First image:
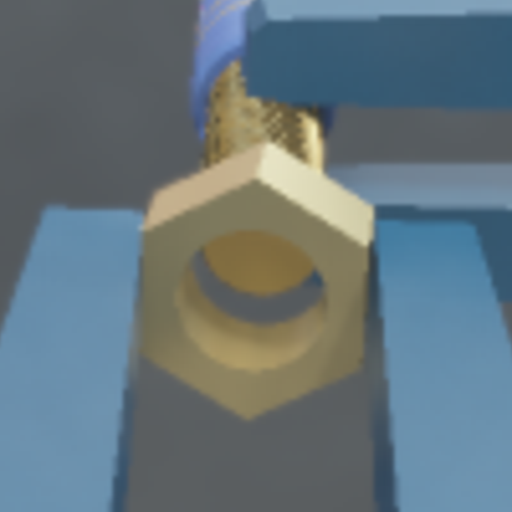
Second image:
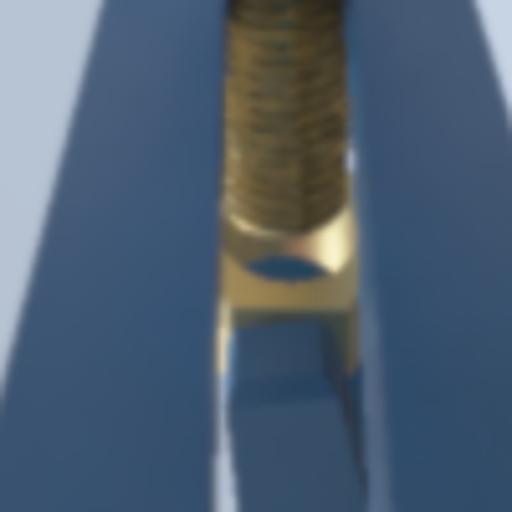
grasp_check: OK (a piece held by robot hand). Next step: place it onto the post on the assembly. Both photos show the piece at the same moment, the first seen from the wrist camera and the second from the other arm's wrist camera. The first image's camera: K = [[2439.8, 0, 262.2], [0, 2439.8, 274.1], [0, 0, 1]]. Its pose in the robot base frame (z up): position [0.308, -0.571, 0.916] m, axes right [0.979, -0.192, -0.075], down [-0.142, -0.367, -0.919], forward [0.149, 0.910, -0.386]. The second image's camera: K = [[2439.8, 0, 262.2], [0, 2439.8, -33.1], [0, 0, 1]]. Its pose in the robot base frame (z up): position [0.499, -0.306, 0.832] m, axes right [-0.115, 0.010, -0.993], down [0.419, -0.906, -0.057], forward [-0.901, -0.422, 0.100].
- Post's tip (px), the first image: (262, 238)
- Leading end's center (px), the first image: (262, 258)
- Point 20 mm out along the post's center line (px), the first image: (261, 345)
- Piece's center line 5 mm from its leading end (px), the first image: (256, 282)
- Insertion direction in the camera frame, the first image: [0.00, -0.38, 0.93]
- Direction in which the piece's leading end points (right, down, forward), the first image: [0.09, -0.36, 0.93]
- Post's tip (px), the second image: (285, 199)
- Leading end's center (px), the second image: (288, 232)
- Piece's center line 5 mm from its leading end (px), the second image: (287, 274)
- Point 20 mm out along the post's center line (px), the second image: (284, 380)
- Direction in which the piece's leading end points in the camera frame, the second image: [0.01, -0.75, -0.66]
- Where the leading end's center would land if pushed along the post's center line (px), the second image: (288, 199)
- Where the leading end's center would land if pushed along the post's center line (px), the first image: (262, 241)
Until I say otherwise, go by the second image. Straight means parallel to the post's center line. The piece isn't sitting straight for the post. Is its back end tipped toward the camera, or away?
Away
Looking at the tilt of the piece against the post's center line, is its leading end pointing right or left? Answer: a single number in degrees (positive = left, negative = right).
-1
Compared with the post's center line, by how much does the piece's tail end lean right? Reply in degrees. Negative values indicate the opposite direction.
-1
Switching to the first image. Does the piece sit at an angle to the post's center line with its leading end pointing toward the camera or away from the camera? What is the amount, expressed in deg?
1° away
